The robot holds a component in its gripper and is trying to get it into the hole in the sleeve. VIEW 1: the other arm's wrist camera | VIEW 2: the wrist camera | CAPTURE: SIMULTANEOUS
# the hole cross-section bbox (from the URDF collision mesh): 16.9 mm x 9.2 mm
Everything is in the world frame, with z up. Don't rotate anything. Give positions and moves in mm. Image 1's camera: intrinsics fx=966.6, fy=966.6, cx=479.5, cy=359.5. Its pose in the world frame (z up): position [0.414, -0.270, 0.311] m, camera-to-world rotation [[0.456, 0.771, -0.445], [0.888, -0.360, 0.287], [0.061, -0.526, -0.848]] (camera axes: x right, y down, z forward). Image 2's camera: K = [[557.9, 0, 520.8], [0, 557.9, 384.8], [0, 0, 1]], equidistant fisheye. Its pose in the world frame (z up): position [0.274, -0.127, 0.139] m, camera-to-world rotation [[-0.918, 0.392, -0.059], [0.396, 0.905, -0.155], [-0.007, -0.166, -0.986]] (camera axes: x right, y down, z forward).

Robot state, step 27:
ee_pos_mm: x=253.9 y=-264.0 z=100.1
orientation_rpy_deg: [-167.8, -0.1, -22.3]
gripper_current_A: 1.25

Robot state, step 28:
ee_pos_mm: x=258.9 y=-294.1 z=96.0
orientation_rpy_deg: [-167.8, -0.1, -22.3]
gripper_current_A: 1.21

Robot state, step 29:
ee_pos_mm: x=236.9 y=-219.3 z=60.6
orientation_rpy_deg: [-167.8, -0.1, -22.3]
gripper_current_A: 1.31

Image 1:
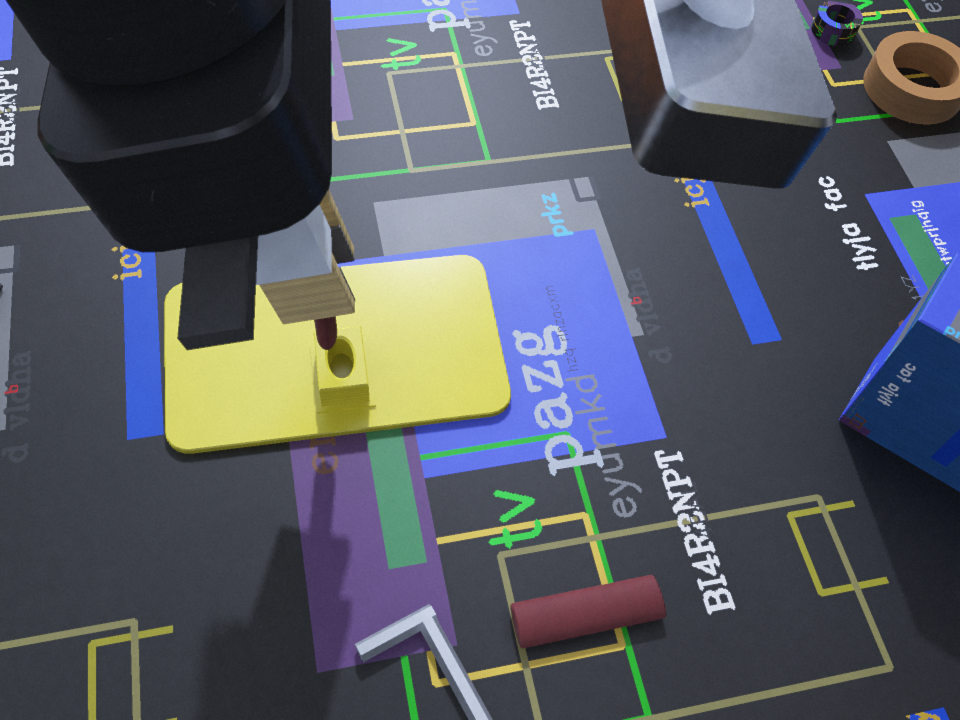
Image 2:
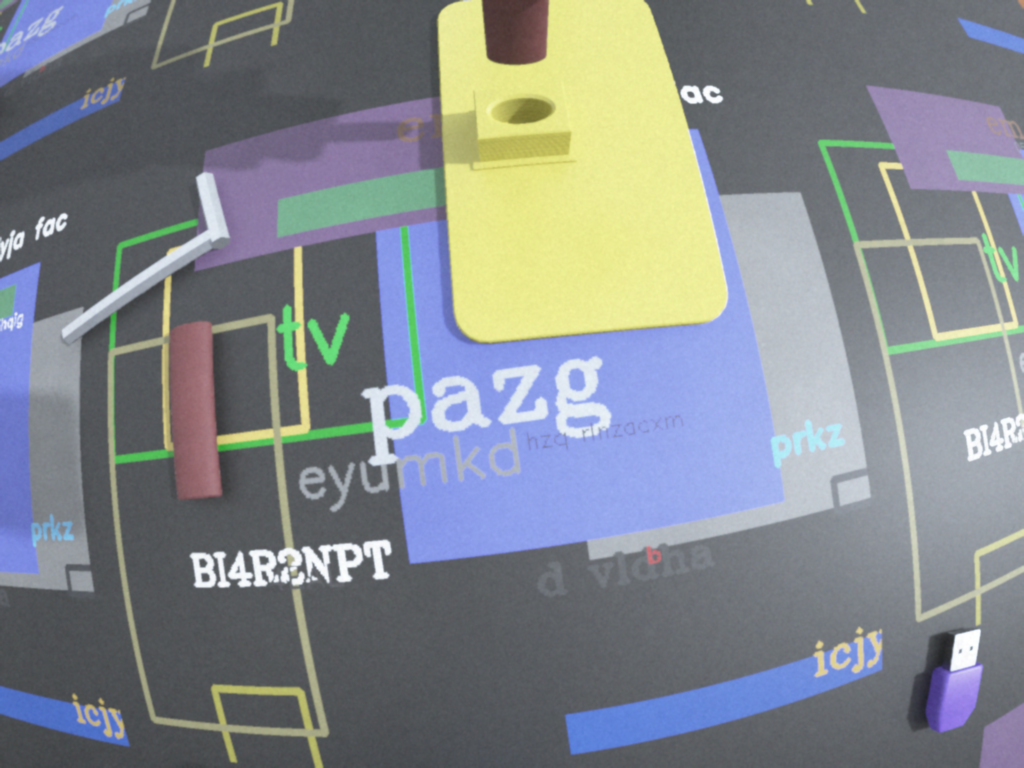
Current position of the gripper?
x=236.9 y=-219.3 z=60.6
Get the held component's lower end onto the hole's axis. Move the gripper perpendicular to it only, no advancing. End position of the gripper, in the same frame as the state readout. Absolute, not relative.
x=237.3 y=-215.7 z=60.6
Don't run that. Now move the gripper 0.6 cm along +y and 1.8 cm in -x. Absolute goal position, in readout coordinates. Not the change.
x=218.9 y=-213.3 z=60.6
